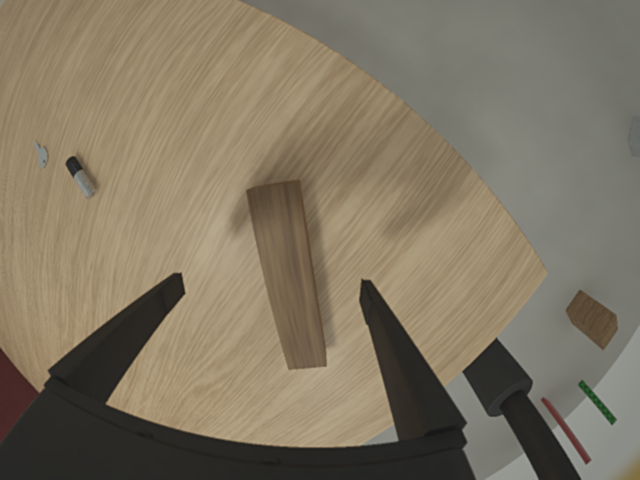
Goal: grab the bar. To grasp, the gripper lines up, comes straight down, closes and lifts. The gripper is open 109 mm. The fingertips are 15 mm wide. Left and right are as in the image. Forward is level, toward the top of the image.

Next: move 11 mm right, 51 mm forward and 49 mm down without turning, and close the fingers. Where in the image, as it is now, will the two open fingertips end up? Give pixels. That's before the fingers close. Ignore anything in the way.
(217, 190) and (367, 192)

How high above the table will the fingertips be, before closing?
13 mm

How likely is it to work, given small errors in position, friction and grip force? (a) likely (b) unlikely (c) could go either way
a
